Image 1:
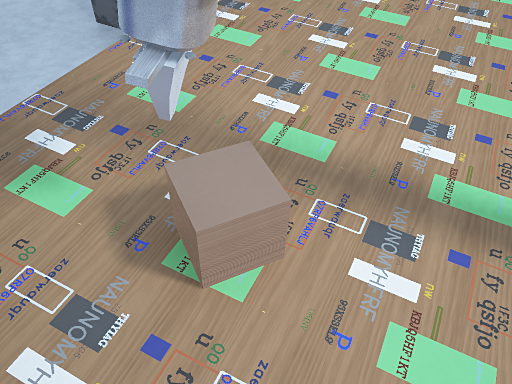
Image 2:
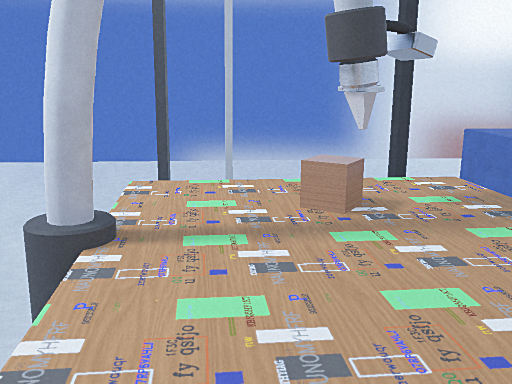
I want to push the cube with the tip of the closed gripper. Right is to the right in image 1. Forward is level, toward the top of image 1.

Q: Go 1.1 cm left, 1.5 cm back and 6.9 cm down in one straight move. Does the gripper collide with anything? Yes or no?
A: Yes
